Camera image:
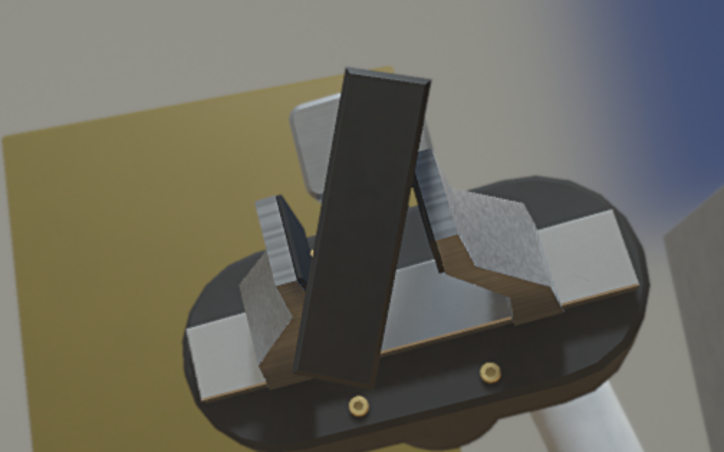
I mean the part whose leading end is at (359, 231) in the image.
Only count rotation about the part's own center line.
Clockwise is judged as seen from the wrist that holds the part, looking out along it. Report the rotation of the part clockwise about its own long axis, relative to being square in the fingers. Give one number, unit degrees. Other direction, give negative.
-27
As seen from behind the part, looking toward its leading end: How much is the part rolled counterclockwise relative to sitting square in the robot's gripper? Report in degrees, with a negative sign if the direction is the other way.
+27
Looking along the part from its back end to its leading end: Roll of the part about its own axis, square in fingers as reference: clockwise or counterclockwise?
Counterclockwise
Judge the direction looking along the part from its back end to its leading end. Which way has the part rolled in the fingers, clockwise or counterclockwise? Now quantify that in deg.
Counterclockwise, 27°
